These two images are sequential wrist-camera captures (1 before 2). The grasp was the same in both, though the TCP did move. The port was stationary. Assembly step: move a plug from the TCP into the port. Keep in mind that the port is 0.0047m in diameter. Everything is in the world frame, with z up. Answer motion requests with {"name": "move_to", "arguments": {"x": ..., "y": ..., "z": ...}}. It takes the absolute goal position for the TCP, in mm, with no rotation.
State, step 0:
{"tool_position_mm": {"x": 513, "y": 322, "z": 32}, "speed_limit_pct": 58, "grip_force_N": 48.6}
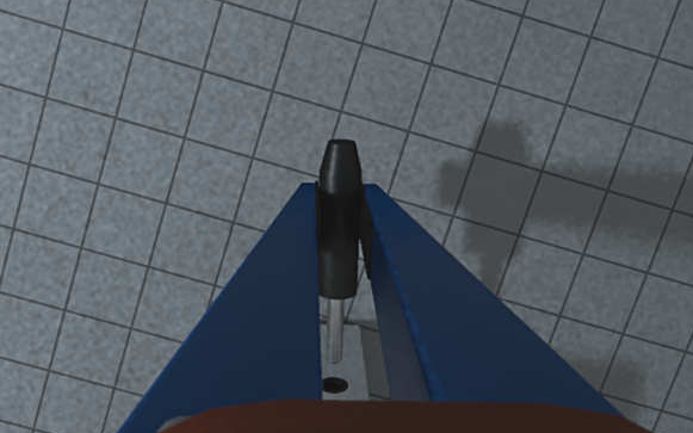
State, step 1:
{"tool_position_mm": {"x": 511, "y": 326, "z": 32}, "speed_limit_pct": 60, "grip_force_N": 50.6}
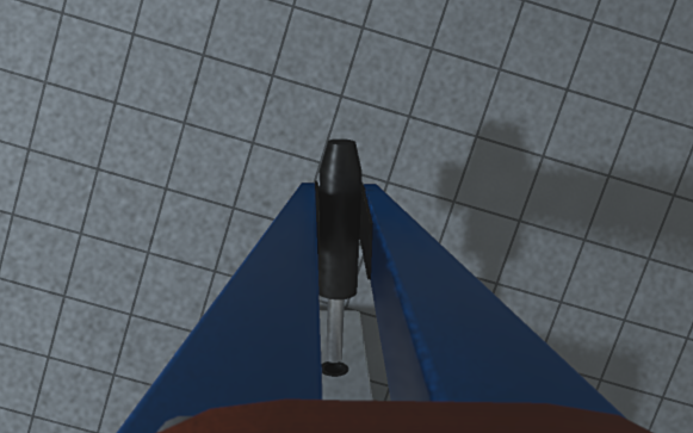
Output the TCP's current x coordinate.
511
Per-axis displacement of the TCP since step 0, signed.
{"x": -2, "y": 4, "z": 0}
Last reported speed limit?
60%
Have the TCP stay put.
{"name": "move_to", "arguments": {"x": 511, "y": 326, "z": 32}}
